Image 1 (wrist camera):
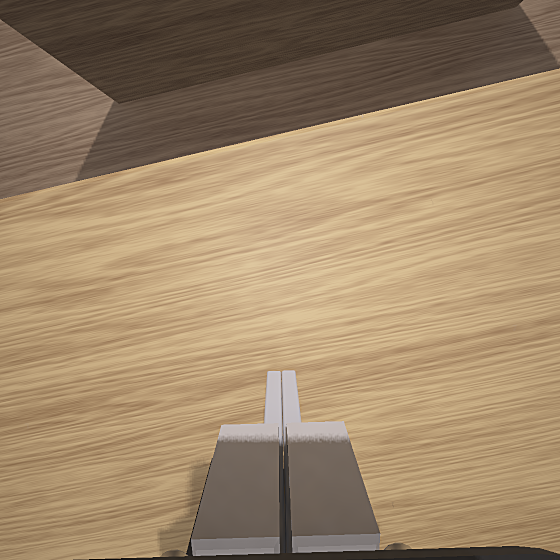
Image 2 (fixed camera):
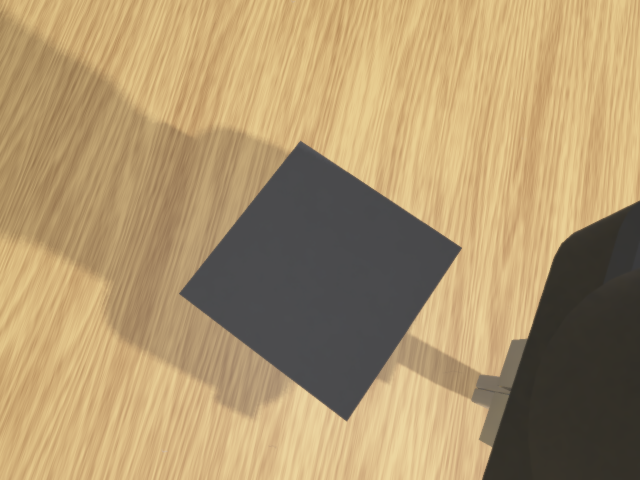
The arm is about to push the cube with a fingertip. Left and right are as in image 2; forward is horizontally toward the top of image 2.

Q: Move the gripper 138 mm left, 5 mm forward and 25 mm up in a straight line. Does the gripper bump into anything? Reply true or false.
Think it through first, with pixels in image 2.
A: Path of the gripper's tip: (496, 396) to (119, 389)
Height above the table: 10 mm to 35 mm
After 39 mm, a finger hits the cube at (404, 334).
Answer: true
